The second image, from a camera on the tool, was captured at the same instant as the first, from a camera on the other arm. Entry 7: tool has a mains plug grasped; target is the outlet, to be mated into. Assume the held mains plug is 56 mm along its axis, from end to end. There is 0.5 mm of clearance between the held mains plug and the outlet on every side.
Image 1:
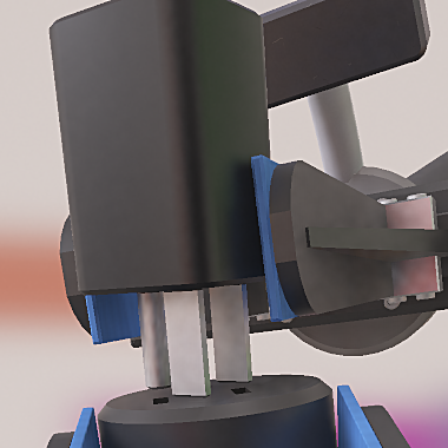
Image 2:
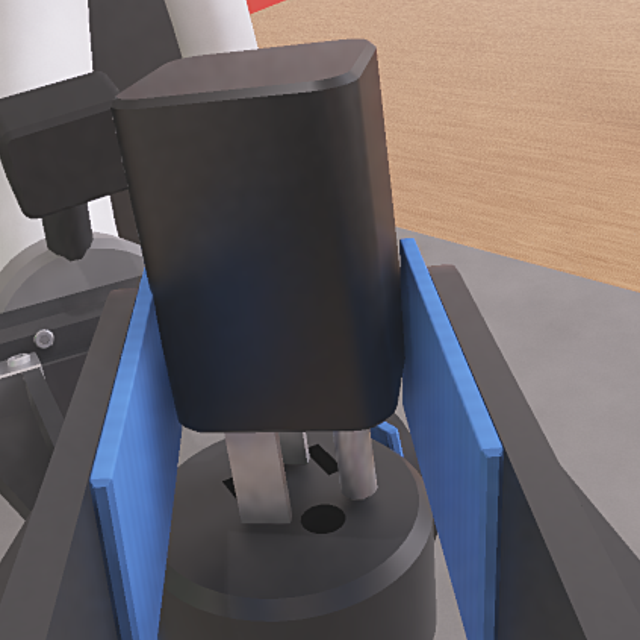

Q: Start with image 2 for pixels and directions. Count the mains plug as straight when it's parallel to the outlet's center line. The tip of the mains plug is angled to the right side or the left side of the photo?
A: It is angled to the right side.

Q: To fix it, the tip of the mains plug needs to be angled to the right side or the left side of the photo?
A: It needs to be angled to the left side.

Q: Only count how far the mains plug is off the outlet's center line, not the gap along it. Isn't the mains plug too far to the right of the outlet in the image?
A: Yes

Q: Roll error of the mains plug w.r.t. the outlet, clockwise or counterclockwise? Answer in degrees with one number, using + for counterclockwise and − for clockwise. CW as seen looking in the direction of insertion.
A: 51

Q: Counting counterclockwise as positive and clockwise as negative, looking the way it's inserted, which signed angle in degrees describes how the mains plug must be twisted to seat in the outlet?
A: -51°

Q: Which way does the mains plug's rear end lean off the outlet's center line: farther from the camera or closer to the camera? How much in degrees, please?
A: 2° farther
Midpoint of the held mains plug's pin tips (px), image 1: (188, 388)
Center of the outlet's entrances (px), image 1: (198, 392)
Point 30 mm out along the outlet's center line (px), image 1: (176, 204)
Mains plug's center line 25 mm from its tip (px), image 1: (174, 233)
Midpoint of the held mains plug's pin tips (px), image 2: (315, 491)
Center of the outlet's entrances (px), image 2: (301, 494)
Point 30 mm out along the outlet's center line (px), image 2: (279, 290)
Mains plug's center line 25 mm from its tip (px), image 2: (288, 320)
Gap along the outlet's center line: 0.7 mm
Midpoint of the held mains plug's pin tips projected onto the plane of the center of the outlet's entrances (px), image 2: (315, 495)
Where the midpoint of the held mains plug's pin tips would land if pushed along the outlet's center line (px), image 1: (188, 392)

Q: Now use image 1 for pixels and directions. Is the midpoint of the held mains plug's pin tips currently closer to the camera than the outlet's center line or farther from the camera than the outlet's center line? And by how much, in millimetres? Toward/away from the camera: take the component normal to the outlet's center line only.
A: 1.1 mm farther

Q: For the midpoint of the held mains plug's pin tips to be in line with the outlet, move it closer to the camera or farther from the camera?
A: Closer
